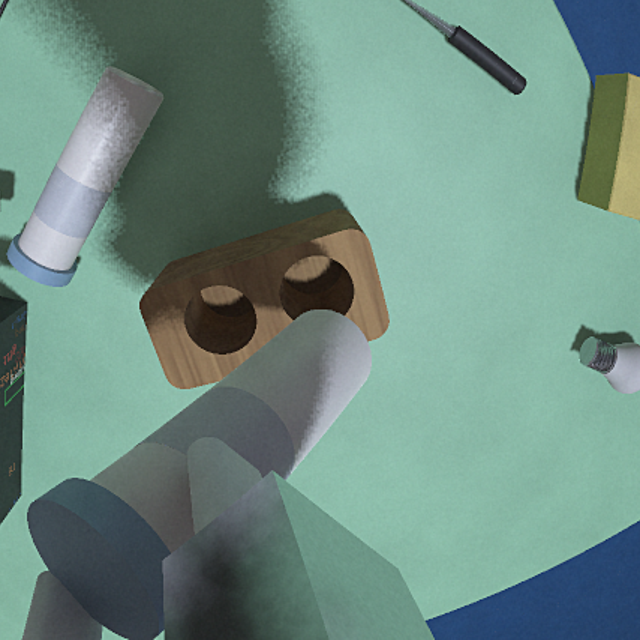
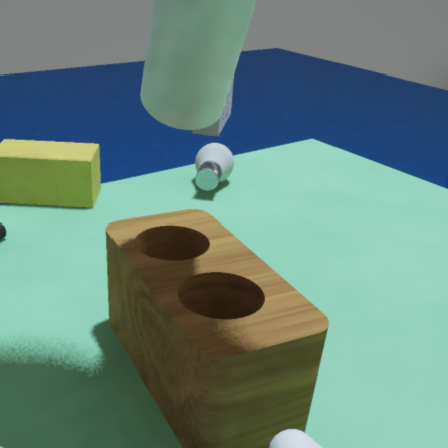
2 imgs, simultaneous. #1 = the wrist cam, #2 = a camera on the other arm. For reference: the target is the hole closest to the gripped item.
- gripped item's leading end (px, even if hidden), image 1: x=329, y=352
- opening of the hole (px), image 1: x=317, y=292
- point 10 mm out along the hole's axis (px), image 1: x=318, y=302
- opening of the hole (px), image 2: x=172, y=241
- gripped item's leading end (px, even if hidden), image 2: x=181, y=101
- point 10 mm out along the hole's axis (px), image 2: x=172, y=215
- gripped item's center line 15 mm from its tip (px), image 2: x=190, y=59
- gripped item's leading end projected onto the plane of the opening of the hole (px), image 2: x=176, y=240
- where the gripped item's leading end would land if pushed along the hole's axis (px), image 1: x=319, y=297
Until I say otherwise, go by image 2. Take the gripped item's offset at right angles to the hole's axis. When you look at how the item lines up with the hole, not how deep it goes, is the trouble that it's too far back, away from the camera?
Yes
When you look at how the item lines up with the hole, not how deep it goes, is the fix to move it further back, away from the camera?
No
